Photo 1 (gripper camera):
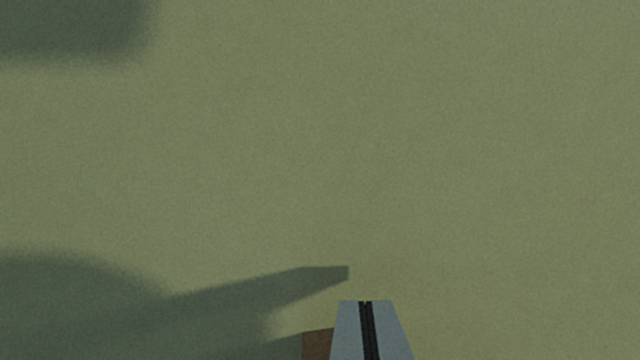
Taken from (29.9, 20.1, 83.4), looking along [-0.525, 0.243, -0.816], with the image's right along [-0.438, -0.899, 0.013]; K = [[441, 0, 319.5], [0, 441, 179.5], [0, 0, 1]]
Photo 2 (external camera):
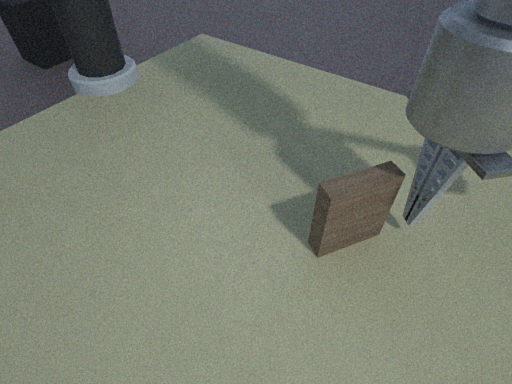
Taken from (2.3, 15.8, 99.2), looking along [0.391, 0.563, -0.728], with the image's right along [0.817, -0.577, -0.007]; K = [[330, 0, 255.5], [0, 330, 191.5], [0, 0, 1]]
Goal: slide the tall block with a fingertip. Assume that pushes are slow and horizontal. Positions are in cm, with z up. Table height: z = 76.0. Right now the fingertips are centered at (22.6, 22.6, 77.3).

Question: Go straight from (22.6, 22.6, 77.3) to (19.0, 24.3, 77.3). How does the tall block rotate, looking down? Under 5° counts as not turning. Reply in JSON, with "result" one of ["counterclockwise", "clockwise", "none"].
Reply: {"result": "none"}
